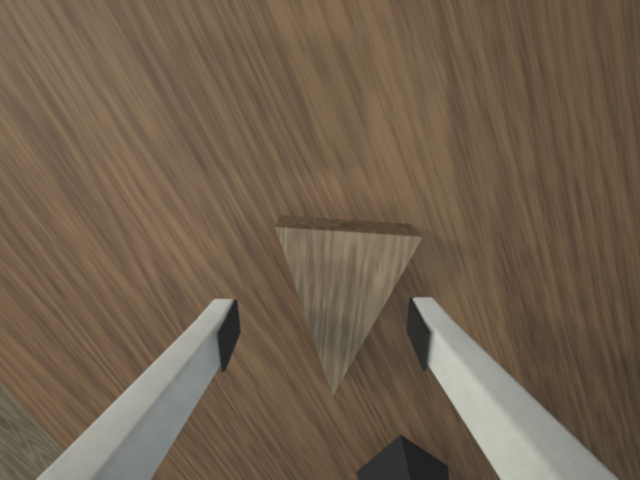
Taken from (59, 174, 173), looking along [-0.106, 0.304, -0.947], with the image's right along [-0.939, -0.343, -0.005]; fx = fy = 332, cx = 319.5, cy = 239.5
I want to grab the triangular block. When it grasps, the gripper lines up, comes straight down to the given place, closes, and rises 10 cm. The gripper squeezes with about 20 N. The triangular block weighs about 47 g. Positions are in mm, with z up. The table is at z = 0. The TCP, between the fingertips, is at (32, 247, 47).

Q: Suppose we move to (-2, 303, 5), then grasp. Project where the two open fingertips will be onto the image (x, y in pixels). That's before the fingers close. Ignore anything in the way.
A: (283, 369) and (402, 368)

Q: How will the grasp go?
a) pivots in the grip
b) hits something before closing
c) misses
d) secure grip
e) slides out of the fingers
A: d
